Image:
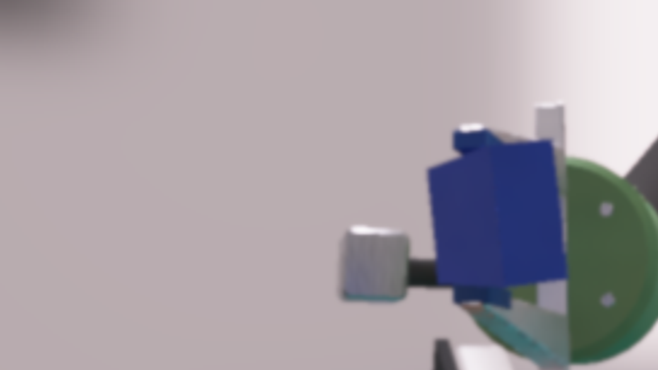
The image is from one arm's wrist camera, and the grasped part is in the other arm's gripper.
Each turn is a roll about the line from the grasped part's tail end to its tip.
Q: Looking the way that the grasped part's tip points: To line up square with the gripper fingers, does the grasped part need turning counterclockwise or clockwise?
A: Counterclockwise
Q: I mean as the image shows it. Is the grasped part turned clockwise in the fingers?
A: No
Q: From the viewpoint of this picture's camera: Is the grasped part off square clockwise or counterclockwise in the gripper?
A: Counterclockwise
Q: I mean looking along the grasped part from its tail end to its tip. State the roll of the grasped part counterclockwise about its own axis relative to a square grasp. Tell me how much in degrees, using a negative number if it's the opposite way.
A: -7.1
